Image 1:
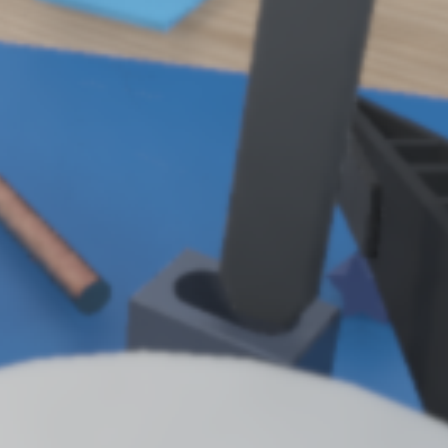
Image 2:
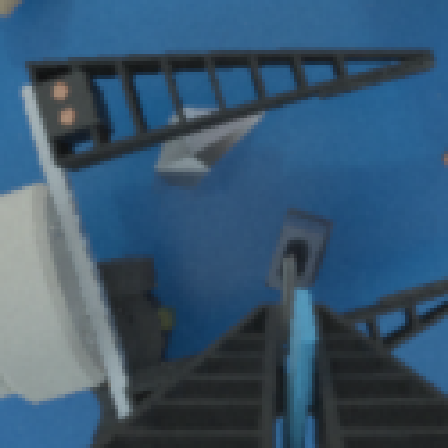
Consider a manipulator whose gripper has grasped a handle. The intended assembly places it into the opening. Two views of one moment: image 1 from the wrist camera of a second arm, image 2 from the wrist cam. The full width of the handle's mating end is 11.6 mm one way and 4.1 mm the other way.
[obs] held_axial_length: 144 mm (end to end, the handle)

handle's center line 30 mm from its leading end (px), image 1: (305,67)
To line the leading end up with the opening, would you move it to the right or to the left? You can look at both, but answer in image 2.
right
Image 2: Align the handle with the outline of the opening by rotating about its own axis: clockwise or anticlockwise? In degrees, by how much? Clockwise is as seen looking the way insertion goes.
clockwise, 11.6°
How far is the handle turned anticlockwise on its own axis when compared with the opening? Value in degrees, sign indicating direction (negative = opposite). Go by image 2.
11.6
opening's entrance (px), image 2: (294,261)
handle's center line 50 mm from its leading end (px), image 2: (291,305)
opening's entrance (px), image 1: (235,301)
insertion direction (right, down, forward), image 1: [-0.03, 0.88, 0.47]
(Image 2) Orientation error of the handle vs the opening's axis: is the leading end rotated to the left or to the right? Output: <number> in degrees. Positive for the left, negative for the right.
5.1
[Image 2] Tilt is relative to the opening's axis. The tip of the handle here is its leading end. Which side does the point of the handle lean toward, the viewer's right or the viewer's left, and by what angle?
The viewer's left, 5.1°
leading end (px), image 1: (262,313)
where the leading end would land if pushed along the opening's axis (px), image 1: (262,315)
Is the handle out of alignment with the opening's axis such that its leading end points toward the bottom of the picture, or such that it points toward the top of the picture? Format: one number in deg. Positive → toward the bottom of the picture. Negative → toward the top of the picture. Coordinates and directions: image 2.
-1.6
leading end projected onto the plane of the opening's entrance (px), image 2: (288,271)
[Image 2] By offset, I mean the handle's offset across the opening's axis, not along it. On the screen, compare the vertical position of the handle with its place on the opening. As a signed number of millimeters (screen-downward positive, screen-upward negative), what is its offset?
+3 mm
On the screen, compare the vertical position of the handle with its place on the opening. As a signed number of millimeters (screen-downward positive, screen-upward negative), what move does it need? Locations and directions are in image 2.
-3 mm
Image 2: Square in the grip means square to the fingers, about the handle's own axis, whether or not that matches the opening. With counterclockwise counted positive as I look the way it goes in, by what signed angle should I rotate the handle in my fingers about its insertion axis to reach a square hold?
5.8°
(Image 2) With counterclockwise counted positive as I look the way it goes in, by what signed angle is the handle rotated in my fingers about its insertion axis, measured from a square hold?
-5.8°
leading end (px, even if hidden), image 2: (288,271)
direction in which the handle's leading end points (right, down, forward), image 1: [-0.08, 0.91, 0.40]
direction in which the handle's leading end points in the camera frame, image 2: [0.03, -0.23, 0.97]
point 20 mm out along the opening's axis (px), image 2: (289,270)
